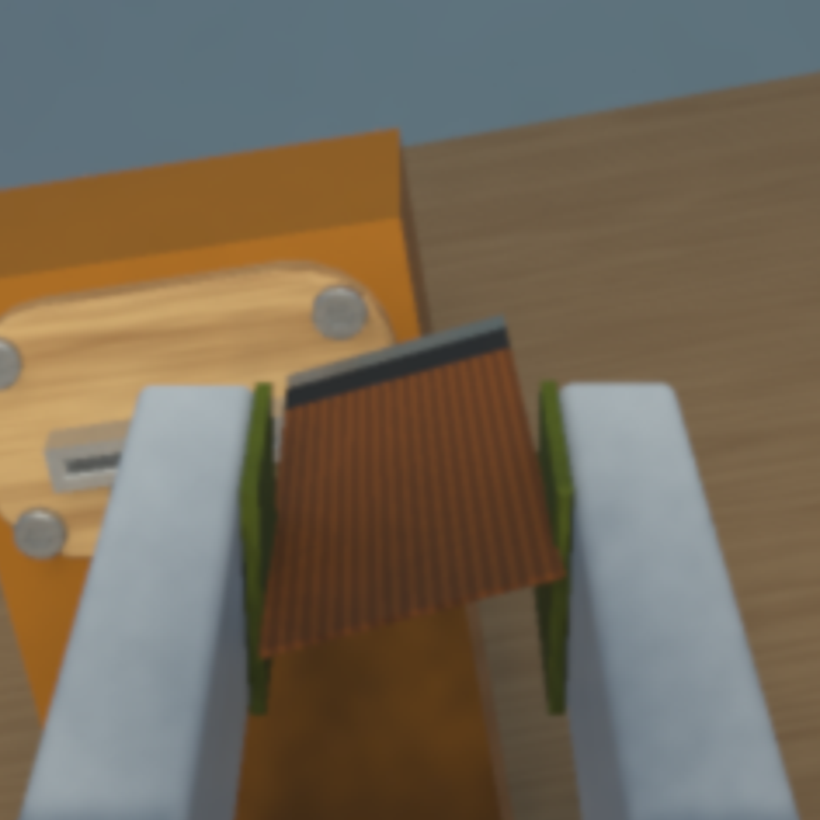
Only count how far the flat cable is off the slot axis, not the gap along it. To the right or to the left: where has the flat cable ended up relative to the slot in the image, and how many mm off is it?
To the right, 23.2 mm
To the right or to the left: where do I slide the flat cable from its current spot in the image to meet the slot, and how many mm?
To the left, 23.2 mm
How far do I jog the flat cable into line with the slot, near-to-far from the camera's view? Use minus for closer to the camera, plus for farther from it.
+21.7 mm
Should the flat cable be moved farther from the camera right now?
Yes
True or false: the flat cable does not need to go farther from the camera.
False
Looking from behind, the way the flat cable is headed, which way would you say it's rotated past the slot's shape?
Counterclockwise.
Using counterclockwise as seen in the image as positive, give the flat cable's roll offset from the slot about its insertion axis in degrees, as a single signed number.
7
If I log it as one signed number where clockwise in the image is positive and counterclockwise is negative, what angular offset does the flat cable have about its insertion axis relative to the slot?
-7°
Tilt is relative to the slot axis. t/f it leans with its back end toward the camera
true
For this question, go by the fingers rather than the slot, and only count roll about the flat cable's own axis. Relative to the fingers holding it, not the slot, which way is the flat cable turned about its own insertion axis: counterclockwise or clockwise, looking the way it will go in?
Counterclockwise
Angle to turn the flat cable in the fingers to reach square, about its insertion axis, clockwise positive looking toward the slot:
+16°
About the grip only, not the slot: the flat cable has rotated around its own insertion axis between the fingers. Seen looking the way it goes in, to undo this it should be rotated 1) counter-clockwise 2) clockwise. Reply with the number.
2
